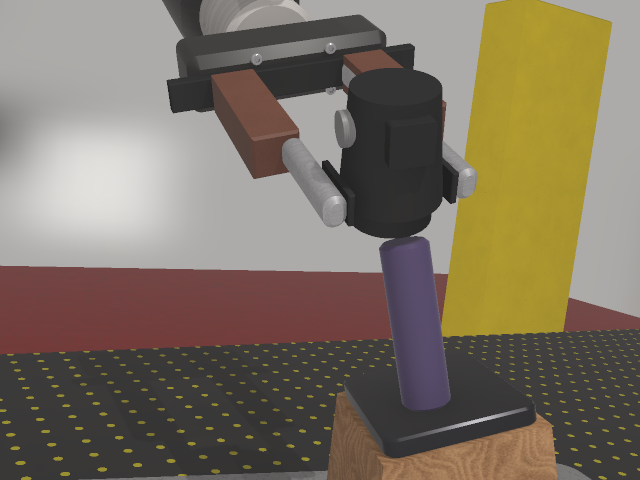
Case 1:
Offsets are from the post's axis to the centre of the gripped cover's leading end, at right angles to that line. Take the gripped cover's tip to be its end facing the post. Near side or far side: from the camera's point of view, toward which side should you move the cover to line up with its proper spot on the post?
Near side
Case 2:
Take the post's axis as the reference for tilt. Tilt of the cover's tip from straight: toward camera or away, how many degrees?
Away, 25°
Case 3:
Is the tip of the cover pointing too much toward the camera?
No
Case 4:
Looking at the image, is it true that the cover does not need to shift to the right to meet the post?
No
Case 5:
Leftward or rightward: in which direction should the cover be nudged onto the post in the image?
Rightward
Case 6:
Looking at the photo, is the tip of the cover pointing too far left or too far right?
It's pointing too far left.
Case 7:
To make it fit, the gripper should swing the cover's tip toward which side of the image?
Right
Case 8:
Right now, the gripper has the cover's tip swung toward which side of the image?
Left
